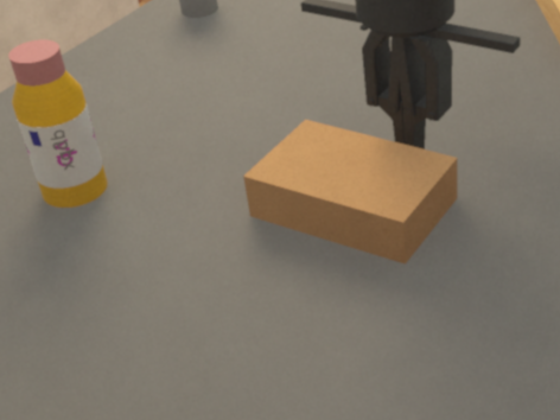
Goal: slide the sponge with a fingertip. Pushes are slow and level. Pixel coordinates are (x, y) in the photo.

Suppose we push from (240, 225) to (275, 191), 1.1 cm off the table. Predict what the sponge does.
It slides, and turns clockwise by about 15° (seen from above).
